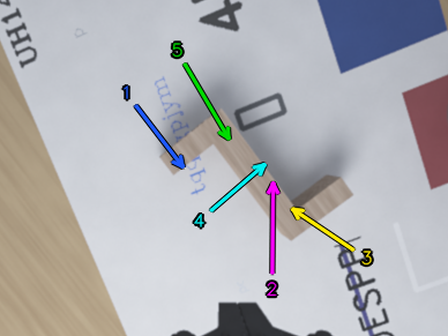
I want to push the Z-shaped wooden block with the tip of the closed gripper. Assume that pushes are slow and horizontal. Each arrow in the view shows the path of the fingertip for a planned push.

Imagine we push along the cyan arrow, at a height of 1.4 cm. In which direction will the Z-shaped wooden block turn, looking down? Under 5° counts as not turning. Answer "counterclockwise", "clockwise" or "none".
none
